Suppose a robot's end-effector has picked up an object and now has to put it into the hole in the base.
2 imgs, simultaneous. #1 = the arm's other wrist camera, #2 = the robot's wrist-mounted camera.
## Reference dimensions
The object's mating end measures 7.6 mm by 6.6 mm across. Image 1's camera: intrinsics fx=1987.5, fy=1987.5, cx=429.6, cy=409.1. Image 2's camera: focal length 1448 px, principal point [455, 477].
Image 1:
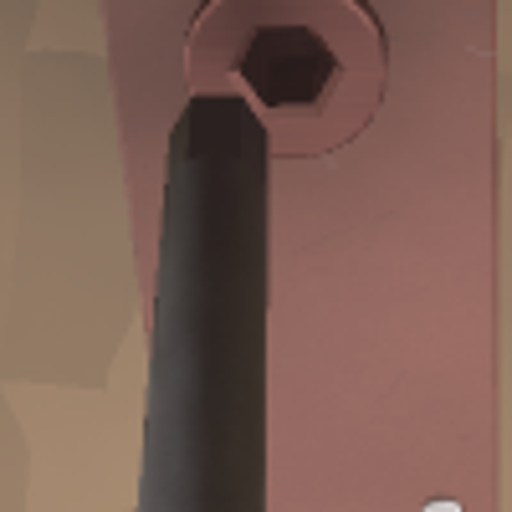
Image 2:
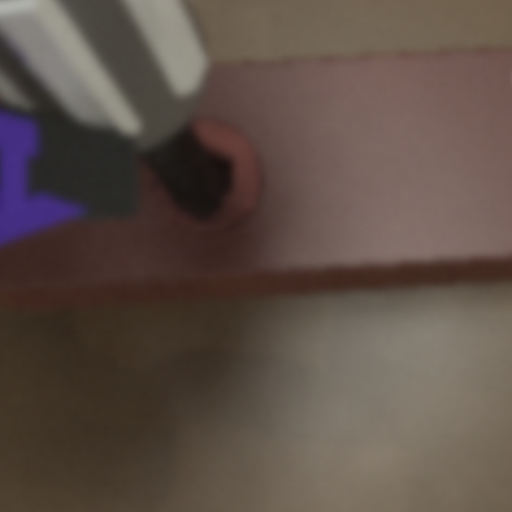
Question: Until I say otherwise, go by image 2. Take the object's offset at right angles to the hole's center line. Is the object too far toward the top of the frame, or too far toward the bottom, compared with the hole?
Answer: Too far toward the bottom

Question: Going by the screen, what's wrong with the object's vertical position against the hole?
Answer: It's low

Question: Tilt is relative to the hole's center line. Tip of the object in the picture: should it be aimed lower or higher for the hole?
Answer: higher
